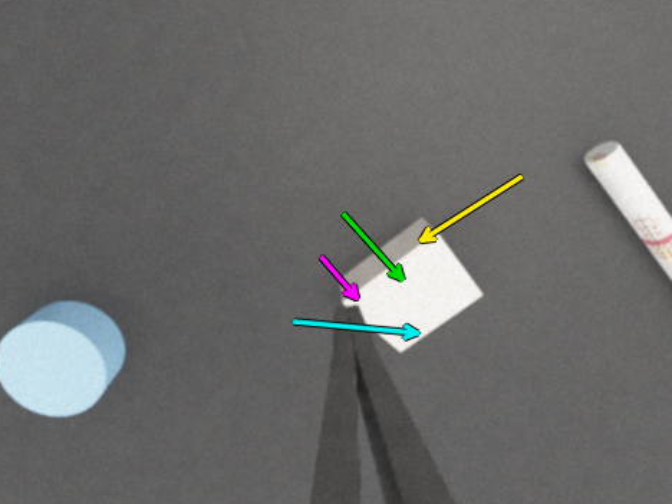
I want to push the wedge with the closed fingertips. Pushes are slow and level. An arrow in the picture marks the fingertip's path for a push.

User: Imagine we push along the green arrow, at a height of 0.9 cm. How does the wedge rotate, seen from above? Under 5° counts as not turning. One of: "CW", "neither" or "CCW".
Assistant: neither
